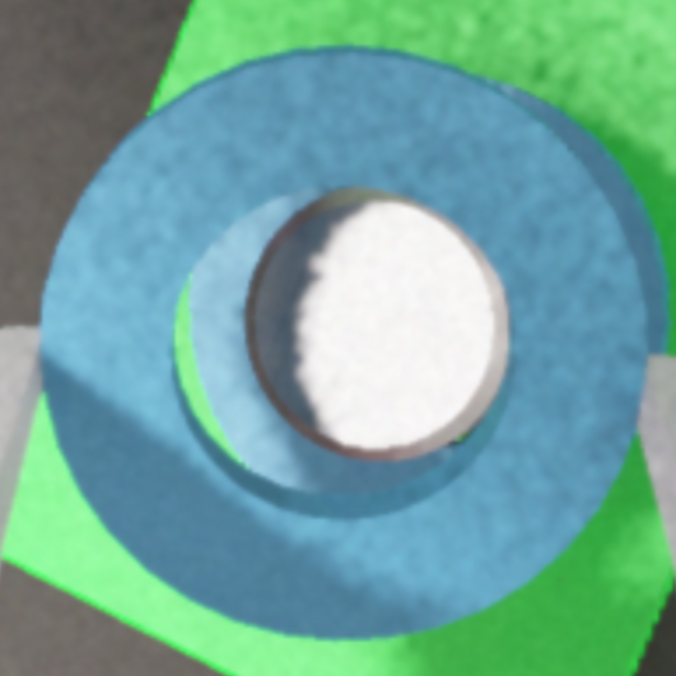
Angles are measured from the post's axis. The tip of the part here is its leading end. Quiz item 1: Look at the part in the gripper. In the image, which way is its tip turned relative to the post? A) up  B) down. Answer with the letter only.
A
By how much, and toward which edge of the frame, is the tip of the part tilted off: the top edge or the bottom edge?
10.6° toward the top edge
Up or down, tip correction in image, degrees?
Down 10.6°
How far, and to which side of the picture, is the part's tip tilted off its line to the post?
15.9° to the left
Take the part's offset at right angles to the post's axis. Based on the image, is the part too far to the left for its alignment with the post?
No
